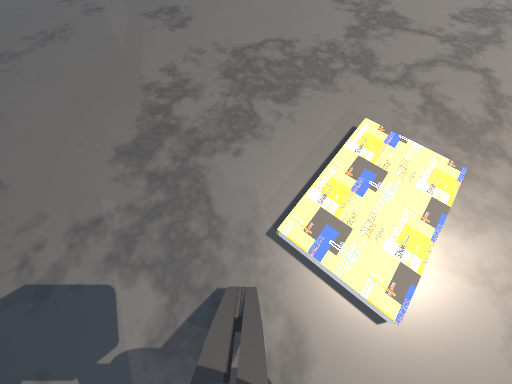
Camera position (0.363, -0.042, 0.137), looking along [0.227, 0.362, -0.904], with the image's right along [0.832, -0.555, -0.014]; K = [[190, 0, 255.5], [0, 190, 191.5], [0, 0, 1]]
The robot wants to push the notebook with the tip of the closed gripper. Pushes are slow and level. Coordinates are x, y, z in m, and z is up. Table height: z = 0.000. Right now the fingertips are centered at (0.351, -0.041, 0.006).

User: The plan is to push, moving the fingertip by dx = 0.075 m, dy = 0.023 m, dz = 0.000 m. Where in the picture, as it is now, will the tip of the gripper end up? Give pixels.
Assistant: (312, 200)

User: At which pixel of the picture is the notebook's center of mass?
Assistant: (374, 199)

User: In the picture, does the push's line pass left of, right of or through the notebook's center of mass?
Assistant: Left of it

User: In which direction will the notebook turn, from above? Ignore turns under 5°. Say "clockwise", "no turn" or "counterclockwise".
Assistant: clockwise

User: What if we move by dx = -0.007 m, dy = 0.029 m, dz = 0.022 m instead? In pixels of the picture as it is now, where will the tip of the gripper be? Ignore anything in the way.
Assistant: (201, 254)

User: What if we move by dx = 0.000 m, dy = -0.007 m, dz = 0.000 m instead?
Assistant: (248, 304)

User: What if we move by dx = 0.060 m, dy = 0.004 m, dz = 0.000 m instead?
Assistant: (312, 233)
